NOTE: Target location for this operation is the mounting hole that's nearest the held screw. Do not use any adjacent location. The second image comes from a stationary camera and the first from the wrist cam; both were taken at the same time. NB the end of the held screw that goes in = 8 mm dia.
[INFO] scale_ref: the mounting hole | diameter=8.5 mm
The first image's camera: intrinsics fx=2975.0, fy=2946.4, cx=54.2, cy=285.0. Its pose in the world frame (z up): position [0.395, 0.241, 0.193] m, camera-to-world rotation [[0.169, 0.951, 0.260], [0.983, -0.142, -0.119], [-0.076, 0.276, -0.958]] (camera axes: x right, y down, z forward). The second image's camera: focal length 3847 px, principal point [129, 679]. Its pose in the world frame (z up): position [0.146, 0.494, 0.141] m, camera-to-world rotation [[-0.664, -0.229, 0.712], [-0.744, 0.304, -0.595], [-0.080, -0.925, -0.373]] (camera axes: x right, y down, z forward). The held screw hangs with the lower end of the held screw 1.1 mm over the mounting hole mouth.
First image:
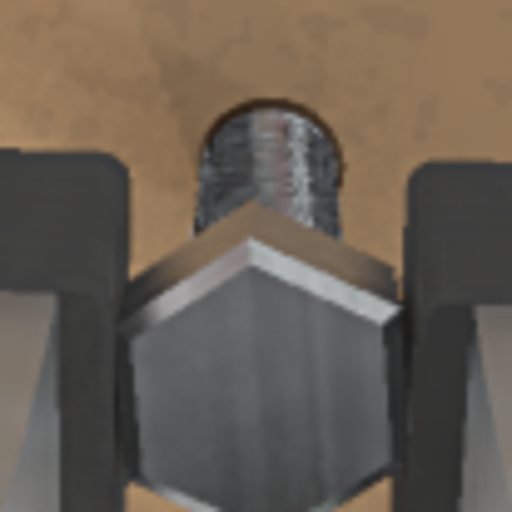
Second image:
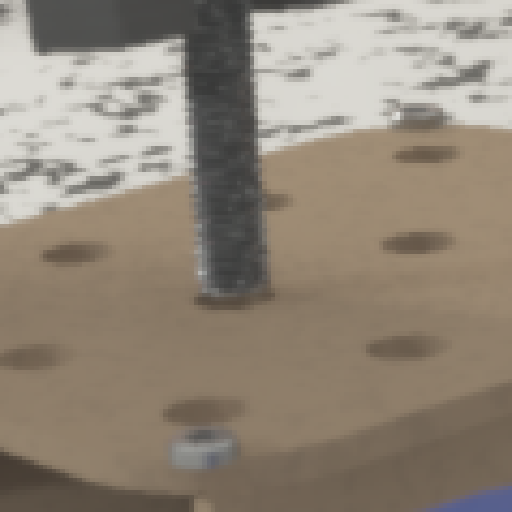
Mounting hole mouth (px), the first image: [270, 169]
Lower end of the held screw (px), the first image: [268, 174]
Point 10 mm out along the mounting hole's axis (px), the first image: [268, 212]
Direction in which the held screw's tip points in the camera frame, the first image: [0.08, -0.28, 0.96]
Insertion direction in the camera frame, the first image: [0.08, -0.28, 0.96]
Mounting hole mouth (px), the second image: [234, 297]
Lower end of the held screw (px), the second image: [234, 287]
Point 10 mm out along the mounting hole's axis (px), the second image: [227, 205]
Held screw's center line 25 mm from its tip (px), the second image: [217, 51]
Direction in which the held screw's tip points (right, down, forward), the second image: [0.08, 0.92, 0.37]
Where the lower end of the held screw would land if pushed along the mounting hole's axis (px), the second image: [235, 297]
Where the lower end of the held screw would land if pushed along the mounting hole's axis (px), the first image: [268, 170]
